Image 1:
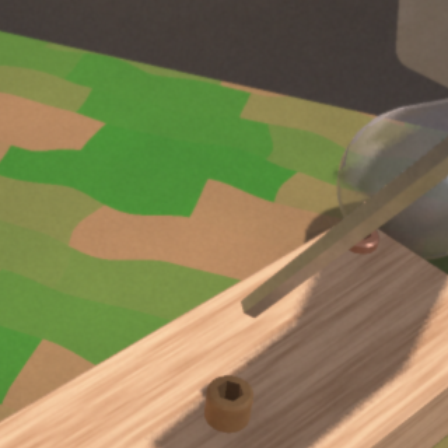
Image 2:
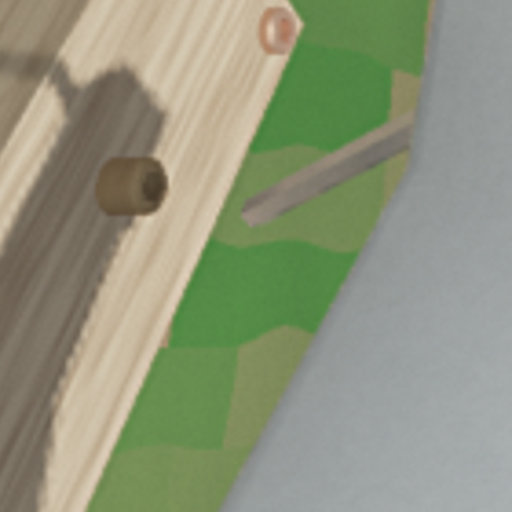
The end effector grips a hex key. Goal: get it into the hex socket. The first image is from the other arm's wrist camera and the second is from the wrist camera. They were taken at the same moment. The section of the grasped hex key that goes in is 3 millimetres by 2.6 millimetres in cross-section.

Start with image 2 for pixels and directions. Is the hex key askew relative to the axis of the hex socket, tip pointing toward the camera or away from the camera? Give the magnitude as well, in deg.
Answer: away, 26°
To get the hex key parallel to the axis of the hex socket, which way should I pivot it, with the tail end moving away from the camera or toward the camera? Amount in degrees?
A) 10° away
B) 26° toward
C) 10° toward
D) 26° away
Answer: D
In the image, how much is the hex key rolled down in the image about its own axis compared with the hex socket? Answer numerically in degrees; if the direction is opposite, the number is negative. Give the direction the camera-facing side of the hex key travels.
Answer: 7
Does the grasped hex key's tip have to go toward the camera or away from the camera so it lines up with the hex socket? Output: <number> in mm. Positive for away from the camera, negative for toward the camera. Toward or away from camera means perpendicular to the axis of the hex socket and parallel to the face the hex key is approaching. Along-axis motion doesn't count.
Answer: 0.8
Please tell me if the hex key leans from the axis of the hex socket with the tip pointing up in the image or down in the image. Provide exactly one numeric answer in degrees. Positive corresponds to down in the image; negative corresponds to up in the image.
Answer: 16
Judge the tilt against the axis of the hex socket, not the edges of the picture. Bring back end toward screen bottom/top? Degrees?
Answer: Toward screen bottom, 16°
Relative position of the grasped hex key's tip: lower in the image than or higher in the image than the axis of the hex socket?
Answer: lower
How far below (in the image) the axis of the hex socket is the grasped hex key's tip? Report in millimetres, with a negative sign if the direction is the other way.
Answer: 2.4
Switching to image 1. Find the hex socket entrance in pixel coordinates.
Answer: [230, 390]
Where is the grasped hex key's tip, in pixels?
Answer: [251, 306]
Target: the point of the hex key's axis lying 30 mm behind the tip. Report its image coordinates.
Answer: [396, 195]
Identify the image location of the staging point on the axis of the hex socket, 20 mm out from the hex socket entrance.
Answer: [246, 271]
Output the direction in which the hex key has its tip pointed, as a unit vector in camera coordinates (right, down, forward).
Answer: [-0.36, 0.37, 0.86]
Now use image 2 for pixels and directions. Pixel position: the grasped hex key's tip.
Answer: [253, 213]
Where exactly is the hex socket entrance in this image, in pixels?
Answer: [152, 186]
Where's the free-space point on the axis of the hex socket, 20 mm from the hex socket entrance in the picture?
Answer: [325, 189]
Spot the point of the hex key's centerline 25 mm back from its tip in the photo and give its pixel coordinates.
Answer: [400, 135]
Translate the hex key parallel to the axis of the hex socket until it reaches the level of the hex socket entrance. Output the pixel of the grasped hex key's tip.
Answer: [145, 210]
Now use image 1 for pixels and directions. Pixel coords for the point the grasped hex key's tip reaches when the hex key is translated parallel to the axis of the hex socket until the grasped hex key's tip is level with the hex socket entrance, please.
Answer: [240, 378]
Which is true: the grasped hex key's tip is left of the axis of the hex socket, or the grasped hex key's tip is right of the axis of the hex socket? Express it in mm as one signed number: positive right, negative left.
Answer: 1.1
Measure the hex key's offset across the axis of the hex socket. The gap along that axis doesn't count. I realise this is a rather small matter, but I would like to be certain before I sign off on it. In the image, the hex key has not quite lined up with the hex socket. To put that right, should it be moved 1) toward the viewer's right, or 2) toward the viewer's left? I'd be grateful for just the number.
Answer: 2
